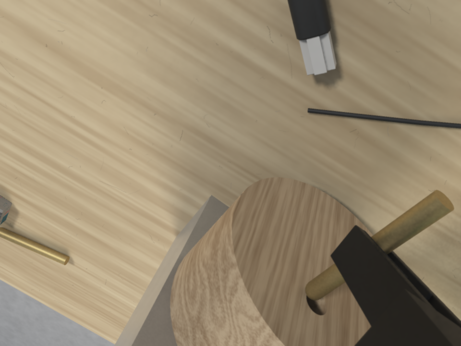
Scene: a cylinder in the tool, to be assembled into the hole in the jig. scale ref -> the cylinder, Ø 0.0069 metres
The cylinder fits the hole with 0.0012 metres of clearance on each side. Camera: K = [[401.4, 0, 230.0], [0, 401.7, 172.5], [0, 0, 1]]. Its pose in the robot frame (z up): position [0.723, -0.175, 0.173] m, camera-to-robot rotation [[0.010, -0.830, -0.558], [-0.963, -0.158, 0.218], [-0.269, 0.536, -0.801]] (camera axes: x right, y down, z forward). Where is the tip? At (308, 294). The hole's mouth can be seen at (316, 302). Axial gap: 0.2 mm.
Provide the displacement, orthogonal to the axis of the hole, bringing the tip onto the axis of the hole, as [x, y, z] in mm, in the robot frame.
[-2.0, -3.2, 1.1]

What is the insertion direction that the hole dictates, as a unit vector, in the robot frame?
[-0.85, 0.53, 0.00]

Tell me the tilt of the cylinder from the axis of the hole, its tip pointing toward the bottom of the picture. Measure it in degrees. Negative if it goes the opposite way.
0

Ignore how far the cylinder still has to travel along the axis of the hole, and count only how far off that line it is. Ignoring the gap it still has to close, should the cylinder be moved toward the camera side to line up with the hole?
No

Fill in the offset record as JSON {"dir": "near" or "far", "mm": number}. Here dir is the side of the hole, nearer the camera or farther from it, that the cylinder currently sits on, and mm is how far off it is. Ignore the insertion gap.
{"dir": "near", "mm": 1.2}

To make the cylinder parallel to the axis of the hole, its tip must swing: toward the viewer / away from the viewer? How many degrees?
0°

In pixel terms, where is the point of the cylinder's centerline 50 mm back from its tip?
(419, 217)

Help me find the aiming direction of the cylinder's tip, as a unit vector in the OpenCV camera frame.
[-0.52, 0.62, 0.59]

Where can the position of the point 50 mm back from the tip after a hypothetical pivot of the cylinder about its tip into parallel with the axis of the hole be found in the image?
(419, 217)

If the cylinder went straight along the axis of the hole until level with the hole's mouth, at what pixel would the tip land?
(308, 294)

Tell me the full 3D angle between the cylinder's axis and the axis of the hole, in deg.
0°

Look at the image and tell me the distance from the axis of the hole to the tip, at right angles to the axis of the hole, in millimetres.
3.9 mm
